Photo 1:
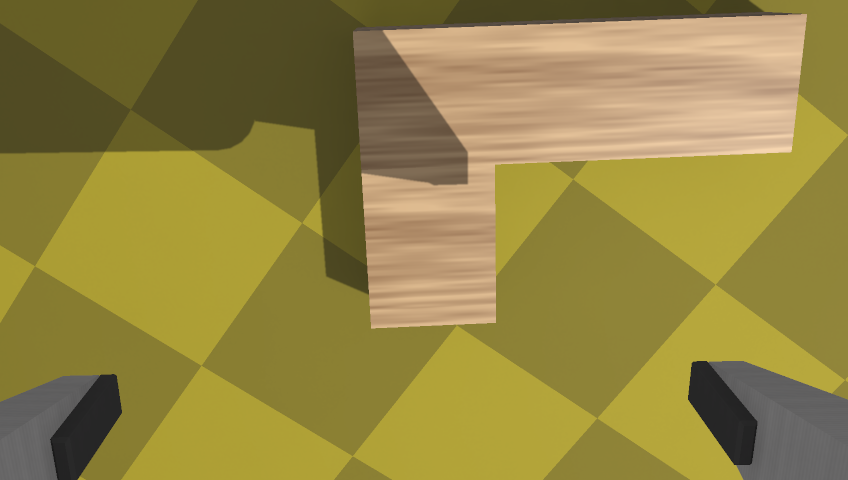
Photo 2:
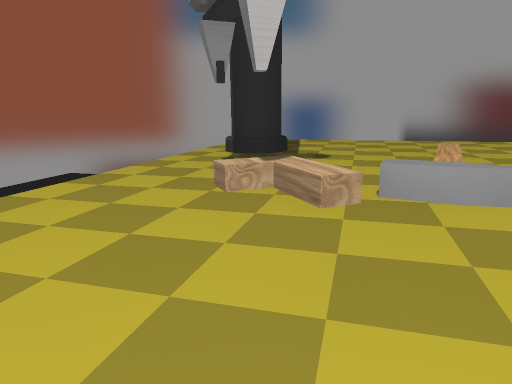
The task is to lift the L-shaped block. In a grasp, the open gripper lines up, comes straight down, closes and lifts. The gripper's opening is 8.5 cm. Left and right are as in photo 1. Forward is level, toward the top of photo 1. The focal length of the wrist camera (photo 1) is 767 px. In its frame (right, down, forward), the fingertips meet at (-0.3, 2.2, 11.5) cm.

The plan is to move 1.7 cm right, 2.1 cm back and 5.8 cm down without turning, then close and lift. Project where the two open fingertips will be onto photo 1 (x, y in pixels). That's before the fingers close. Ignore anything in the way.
(295, 348) and (663, 340)

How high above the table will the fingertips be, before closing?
2.1 cm

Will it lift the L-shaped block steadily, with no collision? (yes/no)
no

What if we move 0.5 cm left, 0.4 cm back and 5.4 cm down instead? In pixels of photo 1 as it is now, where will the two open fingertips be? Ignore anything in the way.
(184, 288) and (575, 280)

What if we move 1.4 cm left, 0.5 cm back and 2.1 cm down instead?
(86, 359) and (566, 348)
